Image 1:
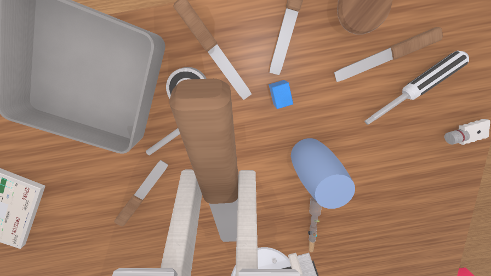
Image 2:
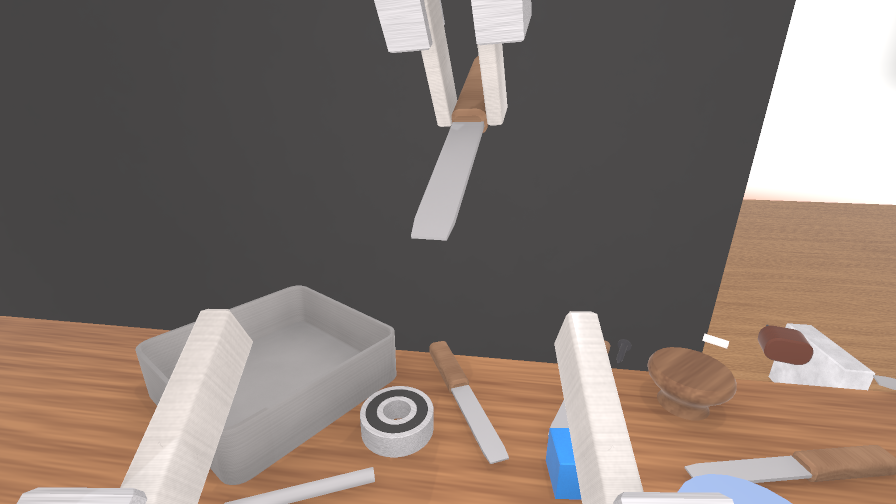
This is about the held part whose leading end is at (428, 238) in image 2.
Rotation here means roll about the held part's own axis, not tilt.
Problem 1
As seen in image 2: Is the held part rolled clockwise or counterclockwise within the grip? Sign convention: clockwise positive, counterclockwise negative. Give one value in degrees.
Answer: 2.2
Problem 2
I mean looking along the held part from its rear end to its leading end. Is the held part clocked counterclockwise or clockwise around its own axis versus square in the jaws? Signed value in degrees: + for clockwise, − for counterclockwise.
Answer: -2.2
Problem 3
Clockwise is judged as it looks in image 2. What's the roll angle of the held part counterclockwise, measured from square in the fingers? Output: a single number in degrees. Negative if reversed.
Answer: -2.2
